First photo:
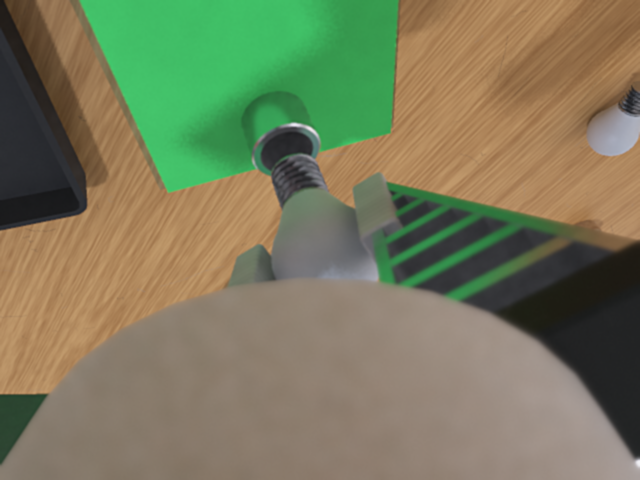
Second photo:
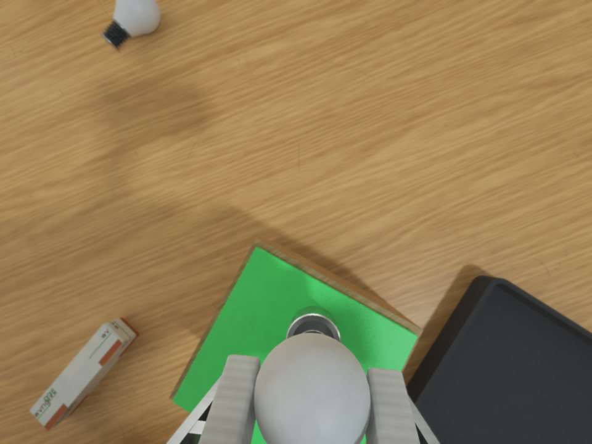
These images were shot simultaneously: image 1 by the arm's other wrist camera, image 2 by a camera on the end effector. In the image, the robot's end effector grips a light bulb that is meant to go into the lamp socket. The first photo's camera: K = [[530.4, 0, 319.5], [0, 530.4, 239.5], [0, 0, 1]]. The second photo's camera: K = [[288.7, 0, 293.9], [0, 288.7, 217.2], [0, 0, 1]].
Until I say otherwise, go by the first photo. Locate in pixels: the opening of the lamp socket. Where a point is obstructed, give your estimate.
x=287, y=152
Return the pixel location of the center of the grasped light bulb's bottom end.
x=293, y=170
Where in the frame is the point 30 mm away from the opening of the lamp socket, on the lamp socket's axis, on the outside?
x=322, y=247
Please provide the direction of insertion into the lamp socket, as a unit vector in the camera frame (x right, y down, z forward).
[-0.29, -0.77, 0.57]
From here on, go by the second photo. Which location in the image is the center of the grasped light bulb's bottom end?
x=312, y=349
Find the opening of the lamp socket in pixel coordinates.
x=313, y=342
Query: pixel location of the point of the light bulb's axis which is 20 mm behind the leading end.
x=312, y=380
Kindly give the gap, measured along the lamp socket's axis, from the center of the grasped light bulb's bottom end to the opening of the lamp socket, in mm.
6.5 mm
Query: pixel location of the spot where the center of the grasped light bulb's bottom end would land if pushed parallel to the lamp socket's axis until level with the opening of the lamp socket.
x=313, y=342
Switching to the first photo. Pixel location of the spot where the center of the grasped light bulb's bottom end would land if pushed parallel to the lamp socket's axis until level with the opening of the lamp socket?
x=286, y=152
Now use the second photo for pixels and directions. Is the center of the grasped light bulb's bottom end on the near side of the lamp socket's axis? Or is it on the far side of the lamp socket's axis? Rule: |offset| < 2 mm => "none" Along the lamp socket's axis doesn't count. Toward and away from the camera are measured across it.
none
